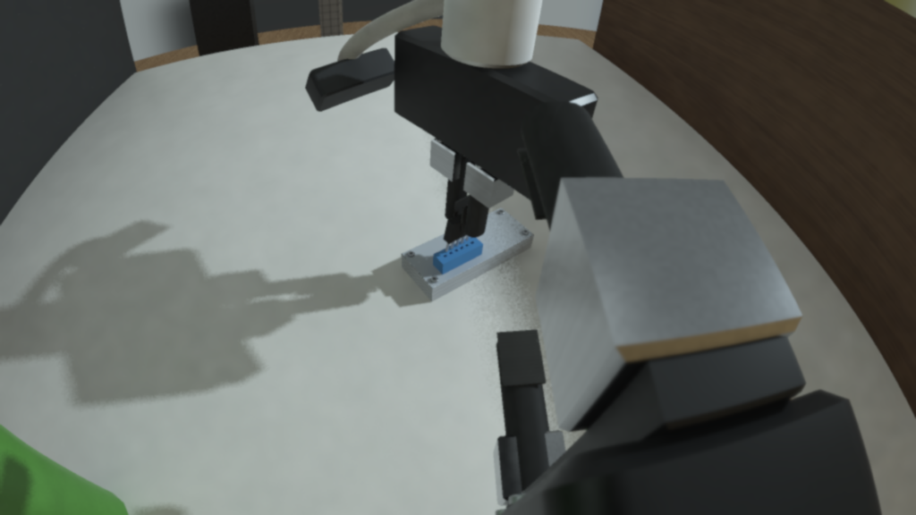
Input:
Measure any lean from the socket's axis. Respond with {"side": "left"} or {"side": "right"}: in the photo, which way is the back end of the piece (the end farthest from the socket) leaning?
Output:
{"side": "right"}
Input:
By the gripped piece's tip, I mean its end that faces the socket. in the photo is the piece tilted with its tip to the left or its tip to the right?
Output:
left
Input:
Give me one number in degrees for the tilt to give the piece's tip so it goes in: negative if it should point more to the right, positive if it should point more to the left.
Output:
-6.4°
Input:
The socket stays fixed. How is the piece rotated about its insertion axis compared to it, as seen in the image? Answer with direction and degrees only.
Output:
counterclockwise 5.5 degrees
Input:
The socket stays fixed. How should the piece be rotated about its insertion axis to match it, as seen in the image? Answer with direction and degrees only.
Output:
clockwise 5.5 degrees
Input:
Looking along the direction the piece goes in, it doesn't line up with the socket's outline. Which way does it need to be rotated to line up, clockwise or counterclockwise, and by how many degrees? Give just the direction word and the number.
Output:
clockwise 5.5
